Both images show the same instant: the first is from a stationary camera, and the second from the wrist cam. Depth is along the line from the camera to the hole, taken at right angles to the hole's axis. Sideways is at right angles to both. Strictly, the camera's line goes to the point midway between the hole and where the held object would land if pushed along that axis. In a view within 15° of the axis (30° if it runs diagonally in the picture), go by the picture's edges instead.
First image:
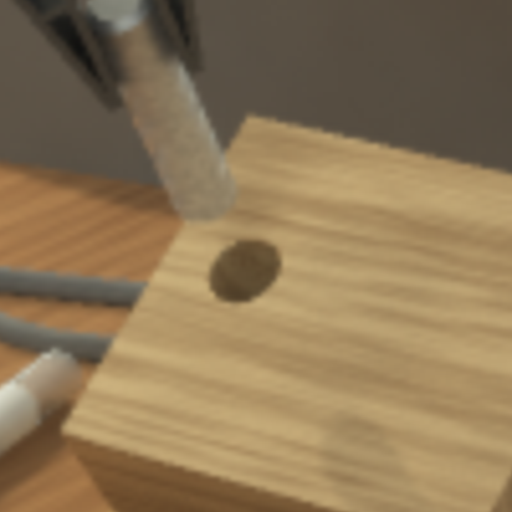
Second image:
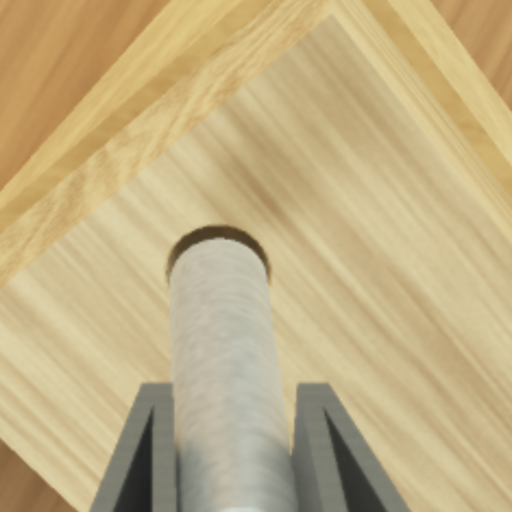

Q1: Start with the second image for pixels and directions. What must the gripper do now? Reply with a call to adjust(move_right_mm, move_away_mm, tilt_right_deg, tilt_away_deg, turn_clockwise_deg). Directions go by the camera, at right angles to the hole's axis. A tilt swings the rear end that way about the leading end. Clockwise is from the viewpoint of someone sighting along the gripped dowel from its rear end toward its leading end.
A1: adjust(0.0, 4.9, -5, -1, 0)
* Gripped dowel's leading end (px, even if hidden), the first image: (208, 202)
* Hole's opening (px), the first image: (243, 270)
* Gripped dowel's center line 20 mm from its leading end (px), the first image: (169, 116)
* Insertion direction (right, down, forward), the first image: [0.39, 0.57, 0.72]
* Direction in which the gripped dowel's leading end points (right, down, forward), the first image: [0.31, 0.59, 0.75]
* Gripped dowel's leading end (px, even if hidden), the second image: (217, 277)
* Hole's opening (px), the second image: (217, 275)
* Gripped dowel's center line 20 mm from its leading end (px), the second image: (226, 384)
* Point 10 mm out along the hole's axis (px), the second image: (213, 318)
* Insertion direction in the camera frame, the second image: [0.08, -0.58, 0.81]
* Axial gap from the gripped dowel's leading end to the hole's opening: 11.0 mm
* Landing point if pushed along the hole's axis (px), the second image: (222, 232)
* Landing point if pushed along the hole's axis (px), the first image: (235, 247)

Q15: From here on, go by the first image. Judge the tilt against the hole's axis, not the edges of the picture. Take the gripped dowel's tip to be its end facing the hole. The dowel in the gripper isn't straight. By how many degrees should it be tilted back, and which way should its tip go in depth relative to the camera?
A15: 2°, tip toward the camera

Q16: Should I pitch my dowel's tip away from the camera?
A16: No.

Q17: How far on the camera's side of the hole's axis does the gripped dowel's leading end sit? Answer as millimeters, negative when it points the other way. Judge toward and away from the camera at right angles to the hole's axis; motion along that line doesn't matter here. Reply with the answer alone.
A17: -4.8

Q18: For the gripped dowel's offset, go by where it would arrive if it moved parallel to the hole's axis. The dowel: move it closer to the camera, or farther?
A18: Closer
